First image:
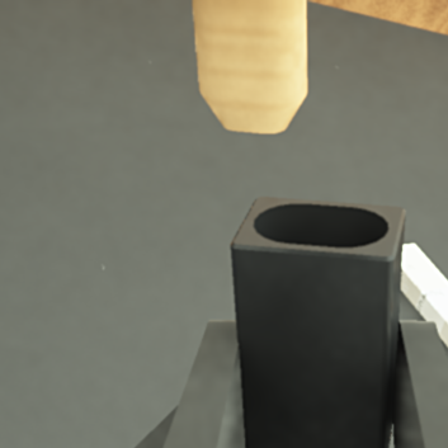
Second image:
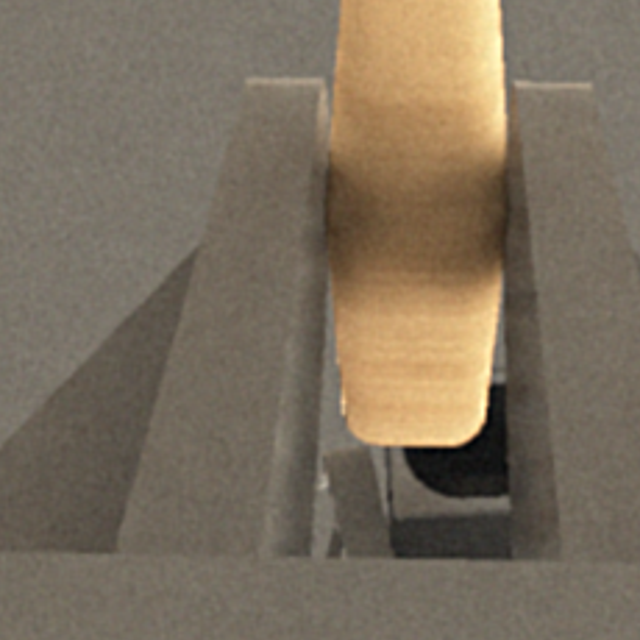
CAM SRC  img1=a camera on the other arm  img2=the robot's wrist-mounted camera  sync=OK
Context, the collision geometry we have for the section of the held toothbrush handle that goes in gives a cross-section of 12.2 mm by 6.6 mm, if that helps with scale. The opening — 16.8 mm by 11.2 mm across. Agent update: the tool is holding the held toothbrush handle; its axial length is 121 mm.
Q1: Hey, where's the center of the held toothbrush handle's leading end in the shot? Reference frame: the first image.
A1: (254, 125)
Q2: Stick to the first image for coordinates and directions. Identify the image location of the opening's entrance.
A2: (320, 224)
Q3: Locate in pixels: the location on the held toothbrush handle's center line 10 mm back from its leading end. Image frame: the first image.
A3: (250, 35)
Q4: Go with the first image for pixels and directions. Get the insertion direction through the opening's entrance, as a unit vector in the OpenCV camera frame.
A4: [0.01, 0.80, 0.60]
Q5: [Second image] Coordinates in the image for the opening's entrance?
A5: (490, 439)
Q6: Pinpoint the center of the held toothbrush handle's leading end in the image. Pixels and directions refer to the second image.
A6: (413, 421)
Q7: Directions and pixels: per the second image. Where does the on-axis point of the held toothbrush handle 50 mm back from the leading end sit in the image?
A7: (416, 201)
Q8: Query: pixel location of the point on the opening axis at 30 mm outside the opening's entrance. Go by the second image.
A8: (505, 337)
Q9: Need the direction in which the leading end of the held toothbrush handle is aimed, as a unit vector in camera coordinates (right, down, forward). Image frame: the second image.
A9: [0.01, 0.41, 0.91]
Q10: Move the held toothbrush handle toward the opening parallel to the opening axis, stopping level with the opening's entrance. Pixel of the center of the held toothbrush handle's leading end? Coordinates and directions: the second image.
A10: (413, 459)
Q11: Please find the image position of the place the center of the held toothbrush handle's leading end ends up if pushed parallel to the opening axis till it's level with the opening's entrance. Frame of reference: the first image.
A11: (259, 226)
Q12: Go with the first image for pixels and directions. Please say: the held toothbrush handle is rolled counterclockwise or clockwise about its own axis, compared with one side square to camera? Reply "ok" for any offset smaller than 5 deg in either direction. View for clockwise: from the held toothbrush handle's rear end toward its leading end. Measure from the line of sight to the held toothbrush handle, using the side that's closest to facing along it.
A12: Clockwise
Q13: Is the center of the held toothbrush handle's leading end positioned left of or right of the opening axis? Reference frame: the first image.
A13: Left
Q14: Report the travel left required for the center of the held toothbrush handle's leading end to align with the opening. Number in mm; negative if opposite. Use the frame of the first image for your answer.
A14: -7.6
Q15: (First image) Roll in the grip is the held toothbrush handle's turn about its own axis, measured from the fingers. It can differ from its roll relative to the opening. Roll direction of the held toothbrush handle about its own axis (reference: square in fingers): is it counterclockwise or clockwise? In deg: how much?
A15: 0.0 deg
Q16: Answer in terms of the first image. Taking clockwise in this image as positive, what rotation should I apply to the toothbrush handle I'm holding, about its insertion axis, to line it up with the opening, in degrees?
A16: -3.4°
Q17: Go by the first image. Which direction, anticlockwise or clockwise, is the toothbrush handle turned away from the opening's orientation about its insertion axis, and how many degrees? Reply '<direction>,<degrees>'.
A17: clockwise,3.4
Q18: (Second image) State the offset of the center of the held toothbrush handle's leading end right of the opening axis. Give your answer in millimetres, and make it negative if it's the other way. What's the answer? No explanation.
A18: -7.1
